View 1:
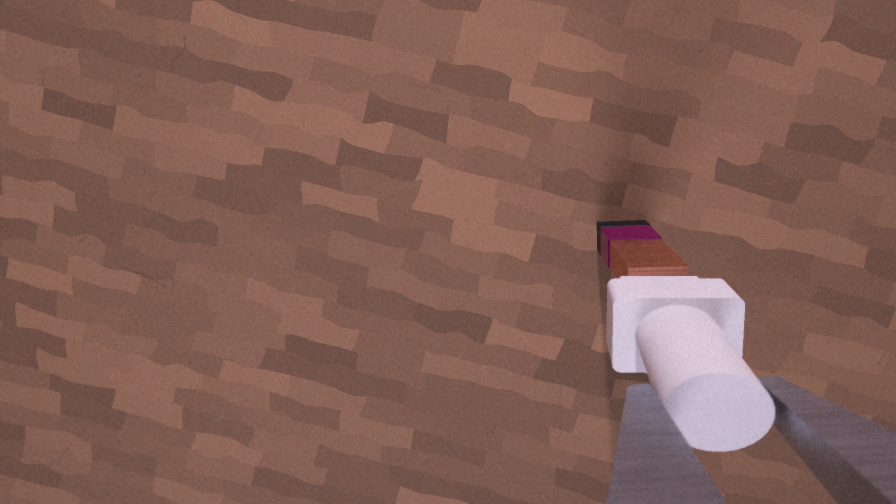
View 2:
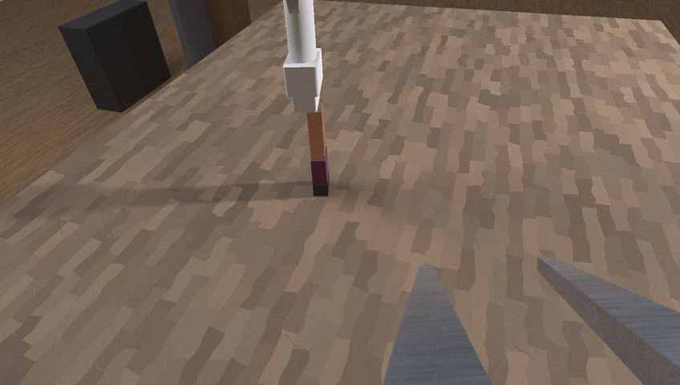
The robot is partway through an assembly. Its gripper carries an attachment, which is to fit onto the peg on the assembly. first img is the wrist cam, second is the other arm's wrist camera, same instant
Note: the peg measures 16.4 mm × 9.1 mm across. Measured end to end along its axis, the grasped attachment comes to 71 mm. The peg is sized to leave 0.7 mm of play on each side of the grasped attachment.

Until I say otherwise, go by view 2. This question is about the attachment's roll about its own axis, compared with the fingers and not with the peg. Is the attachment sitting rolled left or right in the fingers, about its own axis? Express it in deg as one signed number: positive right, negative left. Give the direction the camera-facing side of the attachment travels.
-3
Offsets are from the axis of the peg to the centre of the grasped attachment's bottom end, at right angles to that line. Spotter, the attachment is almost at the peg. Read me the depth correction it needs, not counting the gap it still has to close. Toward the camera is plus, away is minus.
+0.6 mm
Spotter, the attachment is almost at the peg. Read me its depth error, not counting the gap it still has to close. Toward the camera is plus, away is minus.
-0.6 mm
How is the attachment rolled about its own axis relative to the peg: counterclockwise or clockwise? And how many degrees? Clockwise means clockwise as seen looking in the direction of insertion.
clockwise, 1°
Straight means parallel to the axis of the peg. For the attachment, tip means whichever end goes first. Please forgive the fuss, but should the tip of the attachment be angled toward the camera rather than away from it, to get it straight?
No
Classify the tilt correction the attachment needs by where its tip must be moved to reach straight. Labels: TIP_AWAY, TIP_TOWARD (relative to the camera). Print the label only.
TIP_AWAY
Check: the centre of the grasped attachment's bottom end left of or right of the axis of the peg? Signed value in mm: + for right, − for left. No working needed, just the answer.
-4.9
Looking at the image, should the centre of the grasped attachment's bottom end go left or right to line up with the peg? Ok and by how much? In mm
right, 4.9 mm
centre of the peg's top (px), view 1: (657, 282)
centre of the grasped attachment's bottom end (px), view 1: (657, 300)
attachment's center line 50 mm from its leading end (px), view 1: (694, 368)
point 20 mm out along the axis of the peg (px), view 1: (674, 303)
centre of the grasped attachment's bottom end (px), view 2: (306, 104)
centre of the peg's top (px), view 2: (314, 105)
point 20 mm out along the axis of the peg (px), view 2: (312, 75)
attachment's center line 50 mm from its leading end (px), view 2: (299, 20)
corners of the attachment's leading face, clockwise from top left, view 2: (297, 97), (319, 96), (316, 112), (293, 112)
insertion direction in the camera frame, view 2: [0.04, 0.76, 0.65]
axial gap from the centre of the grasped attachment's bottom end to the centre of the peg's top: 0.7 mm
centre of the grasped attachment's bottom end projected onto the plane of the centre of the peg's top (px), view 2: (307, 105)
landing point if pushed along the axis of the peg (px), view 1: (657, 299)
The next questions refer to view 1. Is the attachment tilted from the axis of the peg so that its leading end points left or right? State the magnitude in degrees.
right, 3°
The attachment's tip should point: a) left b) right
a
